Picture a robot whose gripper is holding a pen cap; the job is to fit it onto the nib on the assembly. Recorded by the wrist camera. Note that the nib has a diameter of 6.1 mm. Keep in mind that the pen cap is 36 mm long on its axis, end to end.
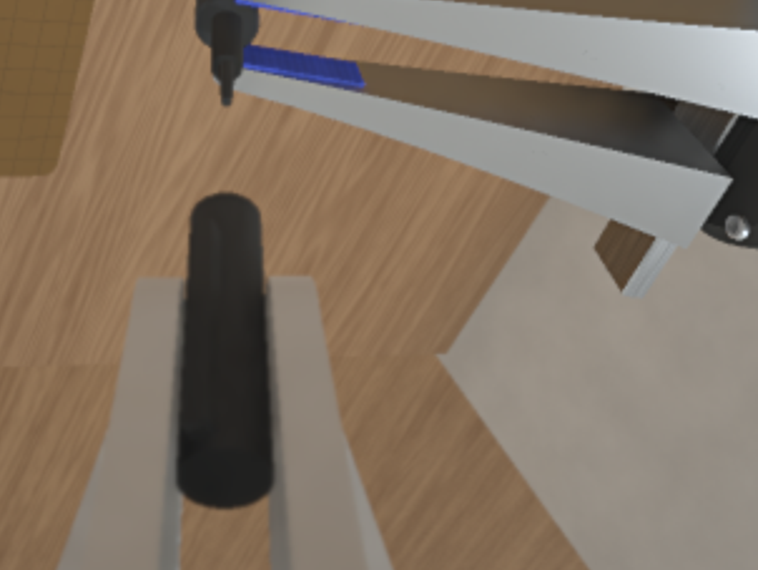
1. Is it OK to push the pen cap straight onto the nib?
Yes. It's lined up and straight, so slide it straight on.
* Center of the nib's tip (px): [226, 102]
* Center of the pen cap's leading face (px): [225, 218]
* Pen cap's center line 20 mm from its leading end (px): [225, 342]
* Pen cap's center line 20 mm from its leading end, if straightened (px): [225, 341]
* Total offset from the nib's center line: 0 mm
